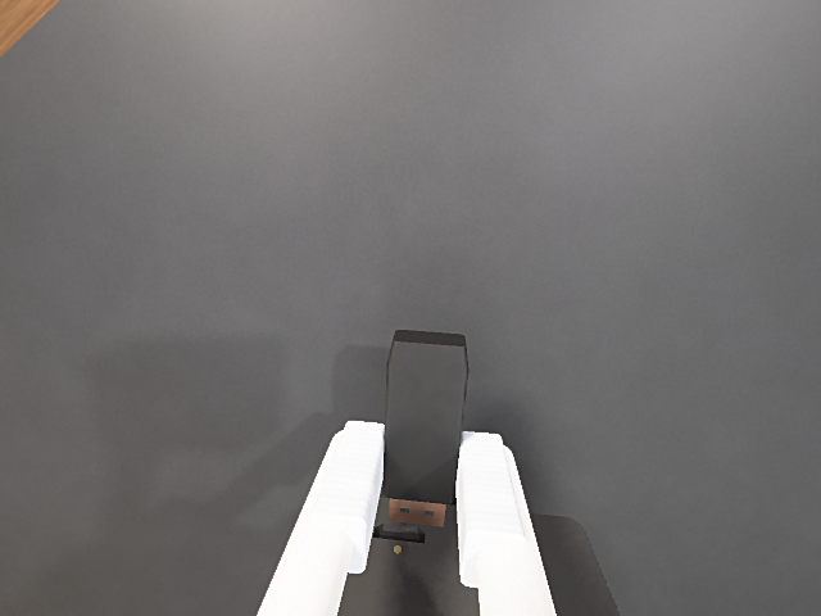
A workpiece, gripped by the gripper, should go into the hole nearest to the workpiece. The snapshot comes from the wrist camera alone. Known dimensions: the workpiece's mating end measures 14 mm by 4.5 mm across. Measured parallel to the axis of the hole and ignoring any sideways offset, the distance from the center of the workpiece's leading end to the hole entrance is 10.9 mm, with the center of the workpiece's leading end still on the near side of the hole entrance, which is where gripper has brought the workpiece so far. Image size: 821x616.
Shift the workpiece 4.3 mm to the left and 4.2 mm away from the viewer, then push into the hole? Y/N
Yes. It's already straight, so go ahead.
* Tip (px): (416, 517)
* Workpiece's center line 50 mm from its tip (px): (429, 341)
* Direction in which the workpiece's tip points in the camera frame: [-0.05, 0.95, 0.32]
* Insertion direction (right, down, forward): [-0.05, 0.95, 0.31]
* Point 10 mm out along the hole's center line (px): (401, 504)
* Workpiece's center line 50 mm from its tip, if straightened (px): (429, 340)
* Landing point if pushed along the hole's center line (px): (414, 547)
